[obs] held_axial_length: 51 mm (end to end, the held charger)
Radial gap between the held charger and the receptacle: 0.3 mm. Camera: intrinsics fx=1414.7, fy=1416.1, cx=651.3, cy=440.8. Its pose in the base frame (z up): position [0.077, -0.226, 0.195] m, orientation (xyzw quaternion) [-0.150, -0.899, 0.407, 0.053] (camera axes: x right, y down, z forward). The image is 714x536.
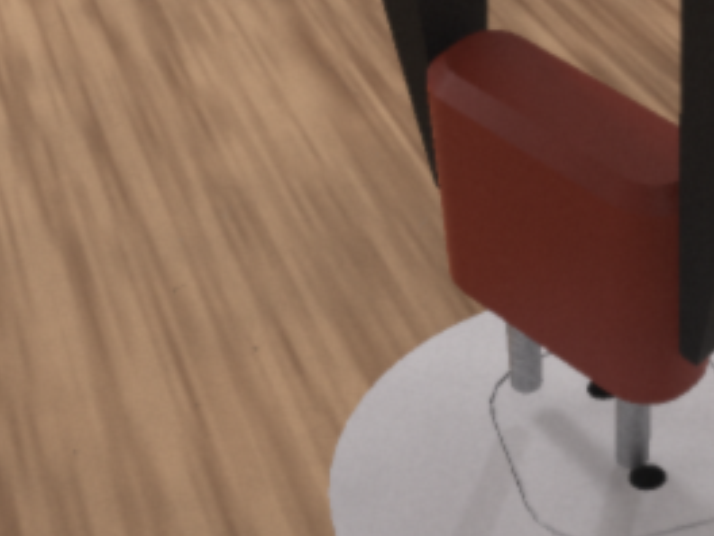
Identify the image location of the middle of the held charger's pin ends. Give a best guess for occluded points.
(578, 420)
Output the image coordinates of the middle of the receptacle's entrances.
(625, 431)
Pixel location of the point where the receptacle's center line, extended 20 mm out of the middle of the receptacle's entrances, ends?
(618, 308)
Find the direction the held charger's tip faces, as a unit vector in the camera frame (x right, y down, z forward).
[-0.02, 0.63, 0.77]
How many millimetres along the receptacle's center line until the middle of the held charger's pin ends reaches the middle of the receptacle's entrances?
1.8 mm
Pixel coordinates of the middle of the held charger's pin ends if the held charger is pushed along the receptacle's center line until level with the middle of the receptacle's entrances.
(579, 430)
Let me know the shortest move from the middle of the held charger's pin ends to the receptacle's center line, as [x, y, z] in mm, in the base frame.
[-5.7, 2.2, 0.0]
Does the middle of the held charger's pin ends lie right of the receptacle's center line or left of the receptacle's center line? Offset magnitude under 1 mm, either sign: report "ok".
Left
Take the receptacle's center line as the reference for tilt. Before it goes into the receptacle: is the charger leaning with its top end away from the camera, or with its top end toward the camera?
toward
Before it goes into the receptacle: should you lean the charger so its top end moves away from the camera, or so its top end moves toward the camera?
away
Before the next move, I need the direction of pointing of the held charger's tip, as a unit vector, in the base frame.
[0.00, -0.17, -0.99]
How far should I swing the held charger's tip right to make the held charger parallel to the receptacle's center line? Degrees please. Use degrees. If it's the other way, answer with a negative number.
2
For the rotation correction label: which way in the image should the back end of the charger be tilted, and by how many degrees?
Left, 2°
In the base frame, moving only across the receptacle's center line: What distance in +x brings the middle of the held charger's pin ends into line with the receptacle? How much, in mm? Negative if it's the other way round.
-5.7
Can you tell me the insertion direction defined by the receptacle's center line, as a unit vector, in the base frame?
[0.00, 0.00, -1.00]
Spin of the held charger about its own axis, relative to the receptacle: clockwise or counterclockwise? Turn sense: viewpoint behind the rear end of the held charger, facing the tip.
Counterclockwise
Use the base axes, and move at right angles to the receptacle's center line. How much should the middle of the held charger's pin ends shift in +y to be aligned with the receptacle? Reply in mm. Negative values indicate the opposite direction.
2.2
